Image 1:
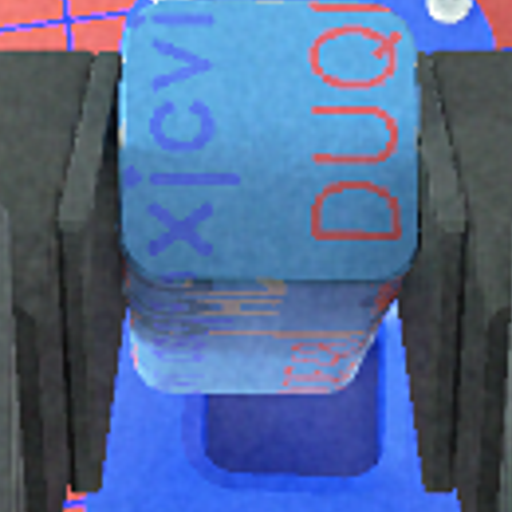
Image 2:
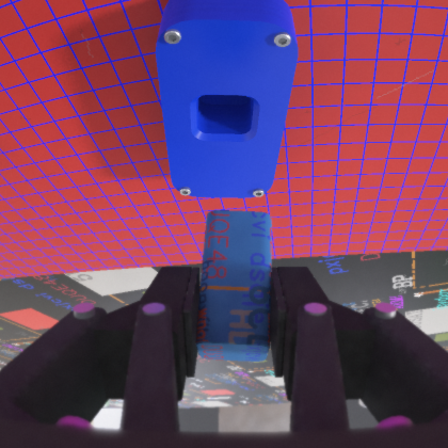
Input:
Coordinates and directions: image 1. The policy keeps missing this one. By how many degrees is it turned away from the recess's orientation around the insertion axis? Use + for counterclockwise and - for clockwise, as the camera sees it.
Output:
2.5°
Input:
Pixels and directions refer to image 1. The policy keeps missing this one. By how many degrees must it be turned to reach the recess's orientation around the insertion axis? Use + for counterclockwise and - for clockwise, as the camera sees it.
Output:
-2.5°
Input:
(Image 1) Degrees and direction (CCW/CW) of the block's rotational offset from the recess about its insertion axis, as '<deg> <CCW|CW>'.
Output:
2.5 CCW
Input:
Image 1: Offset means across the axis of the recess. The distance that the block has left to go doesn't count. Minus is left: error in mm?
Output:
-4.7 mm
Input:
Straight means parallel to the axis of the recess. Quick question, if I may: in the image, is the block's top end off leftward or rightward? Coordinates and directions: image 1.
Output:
It is off 2.7° rightward.
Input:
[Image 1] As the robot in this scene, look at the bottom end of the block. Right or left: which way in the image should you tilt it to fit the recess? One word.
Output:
right
